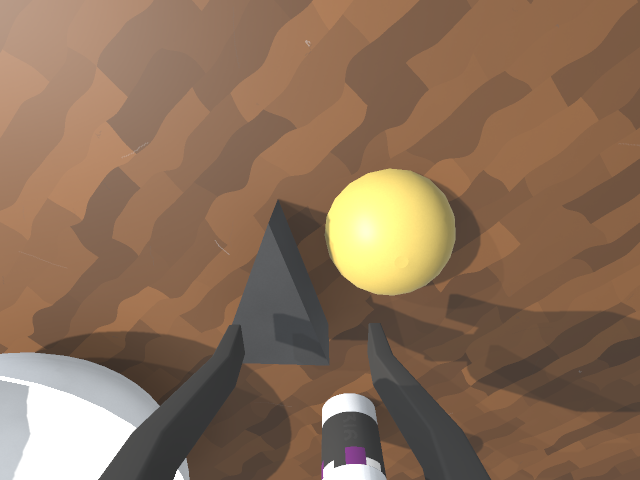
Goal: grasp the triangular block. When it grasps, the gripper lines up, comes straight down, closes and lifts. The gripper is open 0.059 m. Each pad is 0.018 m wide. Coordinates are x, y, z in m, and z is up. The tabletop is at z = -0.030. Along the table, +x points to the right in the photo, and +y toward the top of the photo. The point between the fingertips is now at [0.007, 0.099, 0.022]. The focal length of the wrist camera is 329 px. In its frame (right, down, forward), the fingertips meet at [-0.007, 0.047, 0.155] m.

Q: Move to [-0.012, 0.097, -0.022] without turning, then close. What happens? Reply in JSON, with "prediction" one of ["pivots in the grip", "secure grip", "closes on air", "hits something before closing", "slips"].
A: {"prediction": "secure grip"}
